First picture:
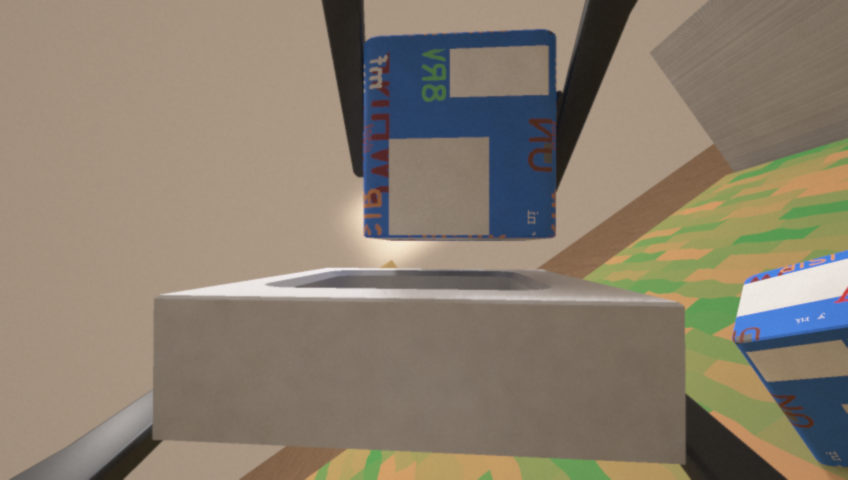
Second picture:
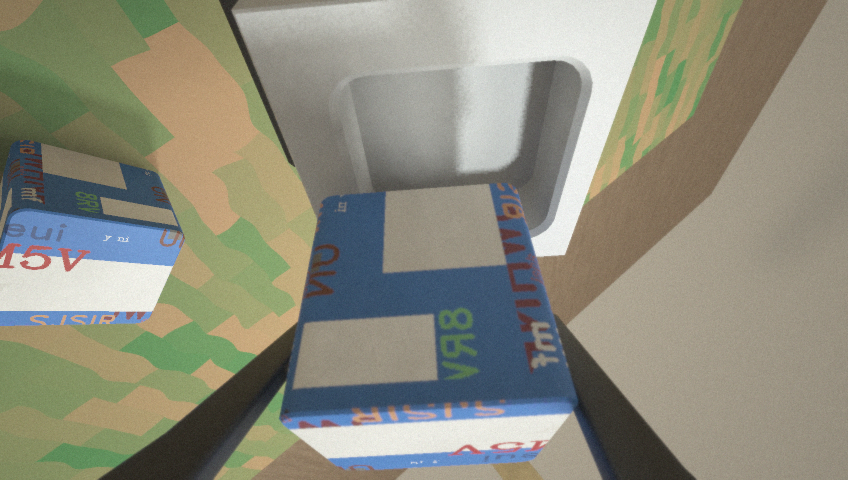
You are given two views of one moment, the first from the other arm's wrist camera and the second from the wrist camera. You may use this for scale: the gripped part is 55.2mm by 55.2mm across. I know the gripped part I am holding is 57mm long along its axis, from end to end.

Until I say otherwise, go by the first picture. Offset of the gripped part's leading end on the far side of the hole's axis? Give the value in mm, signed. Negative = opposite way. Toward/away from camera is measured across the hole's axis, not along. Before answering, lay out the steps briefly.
The first picture: leading end at [456, 239], hole at [415, 276]
The second picture: leading end at [423, 251], hole at [458, 174]
Let g be the gap along the axis, d the offset away from the first picture's camera, and s the offset to the right in the first picture
s ≈ 13.2 mm
In the first picture it looks 13.0 mm out along the axis: 1.0 g + 0.08 d = 13.0
In the second picture it looks 22.4 mm out along the axis: 0.65 g + 0.76 d - 0.06 s = 22.4
Solving: g = 11.3 mm, d = 20.8 mm
Answer: 20.8

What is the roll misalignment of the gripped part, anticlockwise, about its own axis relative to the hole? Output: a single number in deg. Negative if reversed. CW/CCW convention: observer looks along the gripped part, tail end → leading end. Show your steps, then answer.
Across its leading end, its midline runs from [380, 239] to [535, 239]
Matched to the hole, that would run from [380, 239] to [535, 239]
So it's rolled about 0°
Answer: 0

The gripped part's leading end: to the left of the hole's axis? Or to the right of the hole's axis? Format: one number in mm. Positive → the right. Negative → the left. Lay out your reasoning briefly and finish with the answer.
Leading end at [456, 239], hole at [415, 276]
Gap along the axis ≈ 11.5 mm
Pushed straight in, it lands at [456, 272]
Its miss has a component of 41.0 px to the right
Scale that way ≈ 3.11 px/mm
Offset = 41.0 / 3.11 = 13.2 mm
Answer: 13.2

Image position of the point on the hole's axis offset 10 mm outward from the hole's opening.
[415, 242]

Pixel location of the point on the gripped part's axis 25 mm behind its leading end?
[456, 167]

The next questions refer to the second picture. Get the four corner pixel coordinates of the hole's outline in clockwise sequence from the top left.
[328, 83], [592, 60], [544, 235], [372, 247]

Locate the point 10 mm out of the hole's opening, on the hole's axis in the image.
[461, 197]

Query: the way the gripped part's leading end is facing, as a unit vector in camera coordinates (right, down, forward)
[-0.03, -0.77, 0.64]

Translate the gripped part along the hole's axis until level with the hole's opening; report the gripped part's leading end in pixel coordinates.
[422, 225]
